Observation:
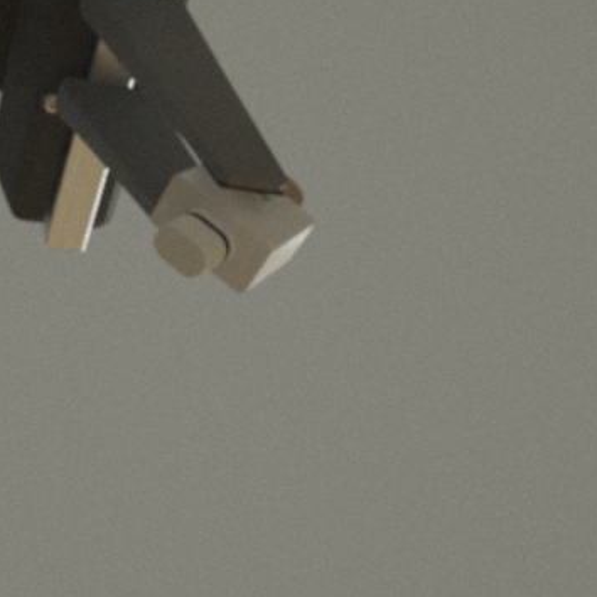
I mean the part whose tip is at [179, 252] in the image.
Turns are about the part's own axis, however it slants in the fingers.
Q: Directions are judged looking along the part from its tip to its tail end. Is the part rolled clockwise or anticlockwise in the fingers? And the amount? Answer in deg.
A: Clockwise, 11.3°
